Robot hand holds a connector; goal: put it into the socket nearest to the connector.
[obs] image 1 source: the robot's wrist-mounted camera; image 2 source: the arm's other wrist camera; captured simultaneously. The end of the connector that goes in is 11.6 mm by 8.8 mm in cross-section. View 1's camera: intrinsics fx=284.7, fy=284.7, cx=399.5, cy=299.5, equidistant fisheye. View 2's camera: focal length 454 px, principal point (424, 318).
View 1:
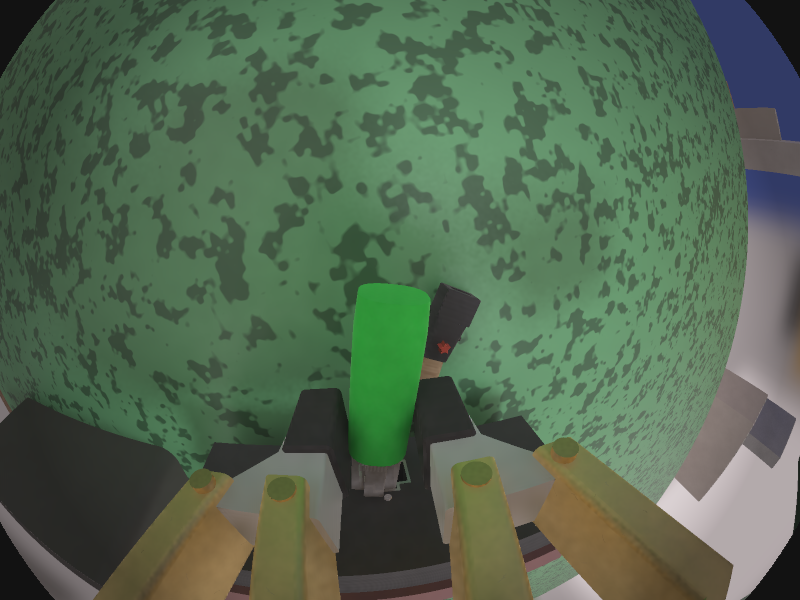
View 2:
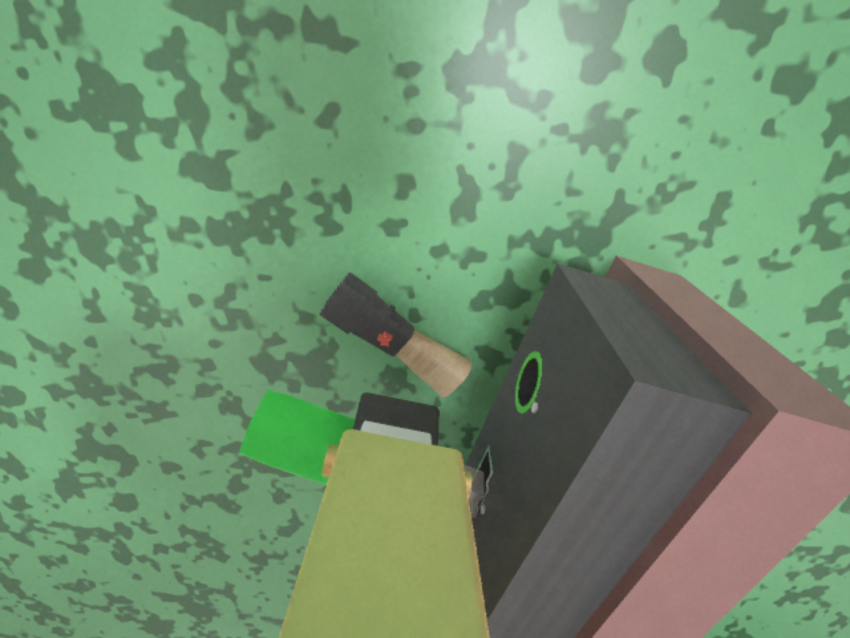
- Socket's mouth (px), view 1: (383, 473)
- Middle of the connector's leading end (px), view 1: (372, 481)
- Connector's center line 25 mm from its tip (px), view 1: (380, 415)
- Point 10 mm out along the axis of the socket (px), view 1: (382, 451)
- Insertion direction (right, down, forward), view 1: [0.01, 0.95, 0.30]
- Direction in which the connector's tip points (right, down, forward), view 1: [-0.12, 0.95, 0.28]
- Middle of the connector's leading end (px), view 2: (473, 498)
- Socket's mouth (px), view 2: (480, 479)
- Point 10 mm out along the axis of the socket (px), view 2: (440, 469)
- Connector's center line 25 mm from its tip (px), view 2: (374, 463)
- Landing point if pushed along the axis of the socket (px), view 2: (476, 499)
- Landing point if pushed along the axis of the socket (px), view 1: (373, 483)
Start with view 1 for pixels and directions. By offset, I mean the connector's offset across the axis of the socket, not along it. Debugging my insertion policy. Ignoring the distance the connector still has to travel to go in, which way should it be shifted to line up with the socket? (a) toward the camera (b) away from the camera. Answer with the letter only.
b
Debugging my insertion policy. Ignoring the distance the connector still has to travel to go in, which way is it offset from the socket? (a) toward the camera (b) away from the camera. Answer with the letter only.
a
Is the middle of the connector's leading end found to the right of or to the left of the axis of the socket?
Left
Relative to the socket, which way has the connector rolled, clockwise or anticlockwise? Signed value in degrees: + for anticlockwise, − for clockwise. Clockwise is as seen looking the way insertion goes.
-5
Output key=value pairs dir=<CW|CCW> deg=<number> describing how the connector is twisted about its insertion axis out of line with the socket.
dir=CW deg=5
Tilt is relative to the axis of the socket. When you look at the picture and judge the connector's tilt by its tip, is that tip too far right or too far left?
The tip is too far left.
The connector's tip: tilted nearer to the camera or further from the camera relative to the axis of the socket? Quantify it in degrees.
0 degrees
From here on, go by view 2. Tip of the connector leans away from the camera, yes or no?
Yes
